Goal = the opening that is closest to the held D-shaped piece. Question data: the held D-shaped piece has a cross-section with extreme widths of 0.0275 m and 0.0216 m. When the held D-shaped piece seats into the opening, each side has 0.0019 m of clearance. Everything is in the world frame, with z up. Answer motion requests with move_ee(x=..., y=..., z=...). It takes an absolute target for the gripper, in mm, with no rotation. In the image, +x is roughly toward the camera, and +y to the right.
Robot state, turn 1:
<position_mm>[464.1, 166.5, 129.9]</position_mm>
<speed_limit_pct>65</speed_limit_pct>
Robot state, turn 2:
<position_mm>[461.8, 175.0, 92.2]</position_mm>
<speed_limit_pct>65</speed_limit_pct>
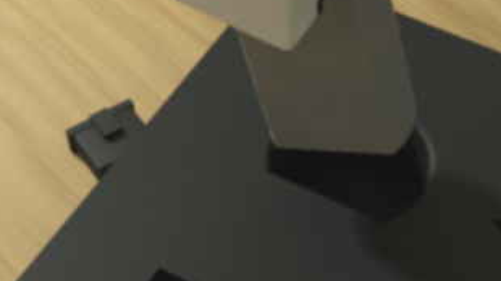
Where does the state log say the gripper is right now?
[461.8, 175.0, 92.2]

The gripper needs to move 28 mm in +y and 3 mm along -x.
move_ee(x=458.8, y=203.0, z=92.2)

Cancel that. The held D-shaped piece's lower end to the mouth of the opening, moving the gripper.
move_ee(x=459.2, y=176.5, z=76.8)
